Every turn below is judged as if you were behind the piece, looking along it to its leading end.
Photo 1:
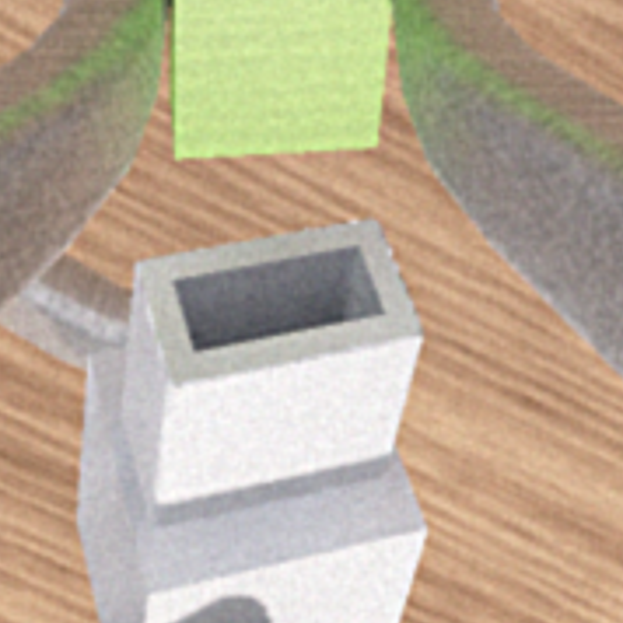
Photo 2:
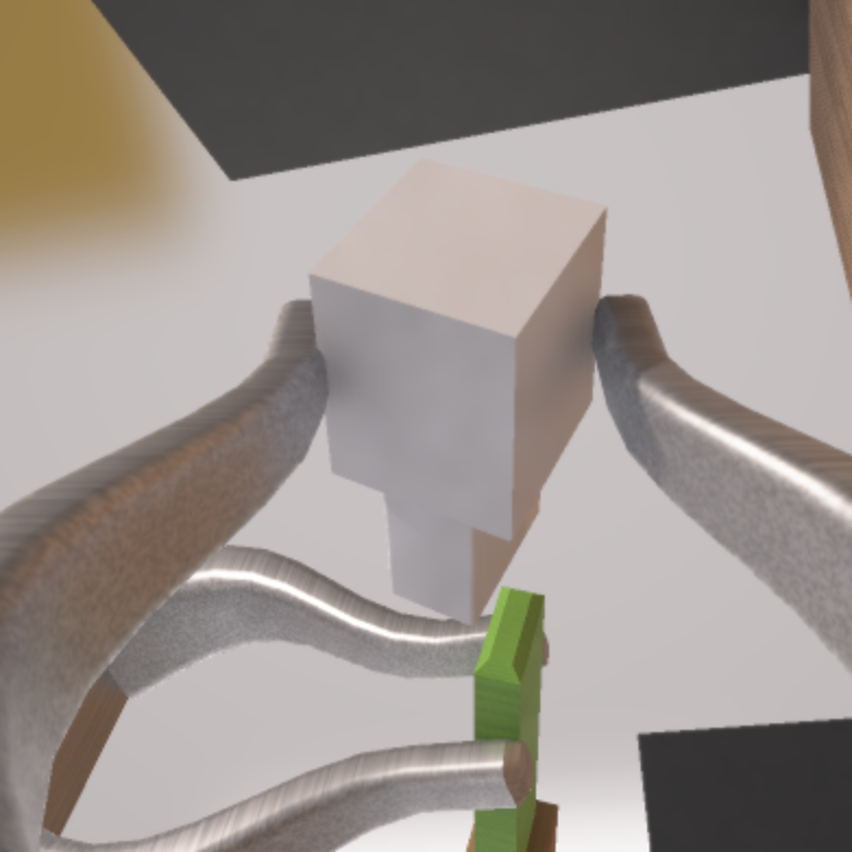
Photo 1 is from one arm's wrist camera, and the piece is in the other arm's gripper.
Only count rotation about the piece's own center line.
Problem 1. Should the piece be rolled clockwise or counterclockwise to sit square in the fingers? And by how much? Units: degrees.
counterclockwise, 27°

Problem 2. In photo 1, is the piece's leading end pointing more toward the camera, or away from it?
toward
